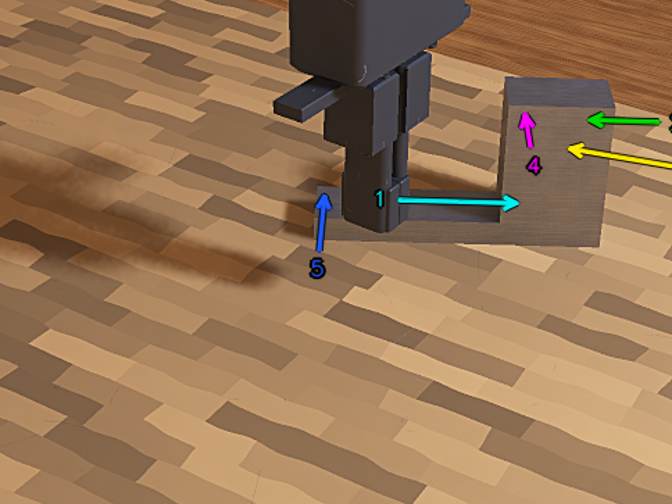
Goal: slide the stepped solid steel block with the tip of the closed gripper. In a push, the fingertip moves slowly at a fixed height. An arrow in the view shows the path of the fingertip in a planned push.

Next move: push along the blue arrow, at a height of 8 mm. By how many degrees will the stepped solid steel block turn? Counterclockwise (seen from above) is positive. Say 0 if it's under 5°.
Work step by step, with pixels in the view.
The push goes from (319, 249) to (324, 196).
In the view, it goes mostly up.
The center of mass is at (518, 174). Projected to the push's height, it's at (515, 214).
The push's line passes left of the center of mass.
Pushing up, left of the center of mass, turns it clockwise.
Answer: -20
